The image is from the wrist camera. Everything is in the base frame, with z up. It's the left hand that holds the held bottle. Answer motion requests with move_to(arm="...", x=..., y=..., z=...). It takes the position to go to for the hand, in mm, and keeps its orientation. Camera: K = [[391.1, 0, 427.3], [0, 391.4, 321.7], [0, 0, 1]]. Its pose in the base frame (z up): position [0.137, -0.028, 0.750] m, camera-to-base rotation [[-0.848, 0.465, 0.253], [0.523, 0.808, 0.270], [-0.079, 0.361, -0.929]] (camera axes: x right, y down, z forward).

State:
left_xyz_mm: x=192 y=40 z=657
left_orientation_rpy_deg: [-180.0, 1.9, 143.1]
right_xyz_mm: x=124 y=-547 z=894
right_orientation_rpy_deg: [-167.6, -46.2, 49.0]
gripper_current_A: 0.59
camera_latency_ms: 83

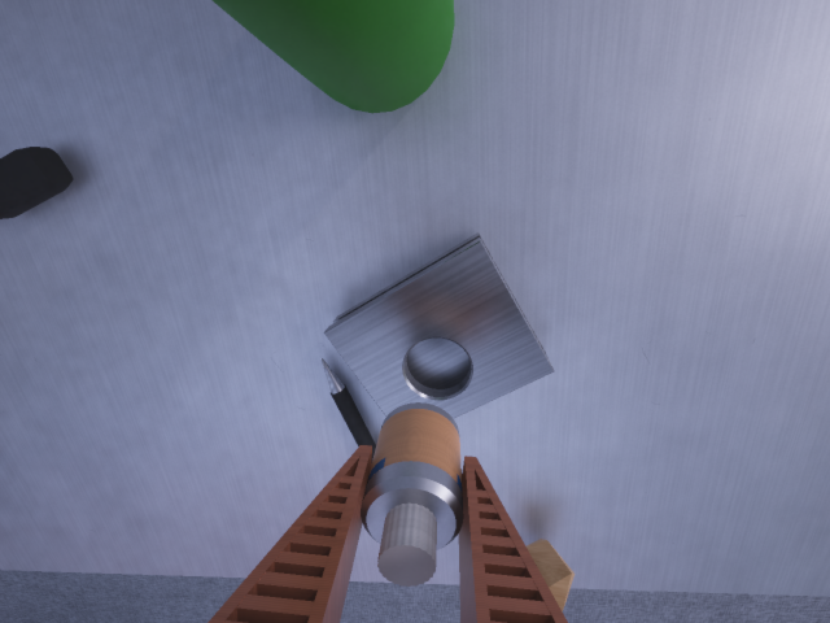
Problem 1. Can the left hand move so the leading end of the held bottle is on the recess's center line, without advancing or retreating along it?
move_to(arm="left", x=185, y=37, z=657)

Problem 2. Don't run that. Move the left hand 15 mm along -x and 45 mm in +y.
move_to(arm="left", x=177, y=85, z=657)

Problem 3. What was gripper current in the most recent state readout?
0.59 A
